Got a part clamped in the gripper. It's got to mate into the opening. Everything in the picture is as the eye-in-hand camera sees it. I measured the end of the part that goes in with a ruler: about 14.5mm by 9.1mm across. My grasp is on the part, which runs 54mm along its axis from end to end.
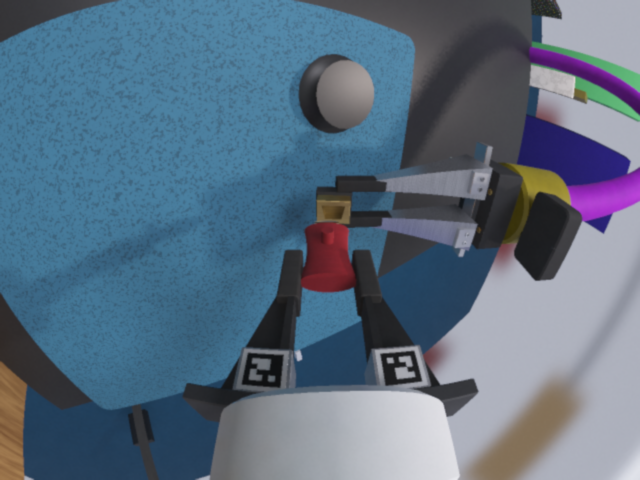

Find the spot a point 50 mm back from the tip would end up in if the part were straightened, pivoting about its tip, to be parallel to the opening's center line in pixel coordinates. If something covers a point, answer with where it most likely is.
(320, 276)
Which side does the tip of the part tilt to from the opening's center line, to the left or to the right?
Left
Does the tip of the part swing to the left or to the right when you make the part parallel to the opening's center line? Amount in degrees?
Right, 4°
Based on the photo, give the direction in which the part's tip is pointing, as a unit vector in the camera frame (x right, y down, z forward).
[0.00, -0.55, 0.84]
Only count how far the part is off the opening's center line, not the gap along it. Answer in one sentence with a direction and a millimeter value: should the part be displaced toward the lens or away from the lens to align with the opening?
It should be displaced 3.1 mm toward the lens.
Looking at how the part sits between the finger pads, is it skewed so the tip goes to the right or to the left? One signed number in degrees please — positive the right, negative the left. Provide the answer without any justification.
0
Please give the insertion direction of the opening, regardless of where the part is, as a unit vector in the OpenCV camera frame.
[0.08, -0.54, 0.84]
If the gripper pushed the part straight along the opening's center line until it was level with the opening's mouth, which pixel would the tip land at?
(327, 216)
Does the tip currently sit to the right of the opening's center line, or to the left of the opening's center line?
Left
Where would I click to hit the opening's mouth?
(333, 212)
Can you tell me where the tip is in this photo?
(326, 223)
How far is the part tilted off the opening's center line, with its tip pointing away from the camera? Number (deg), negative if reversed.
0
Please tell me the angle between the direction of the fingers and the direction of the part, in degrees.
0°
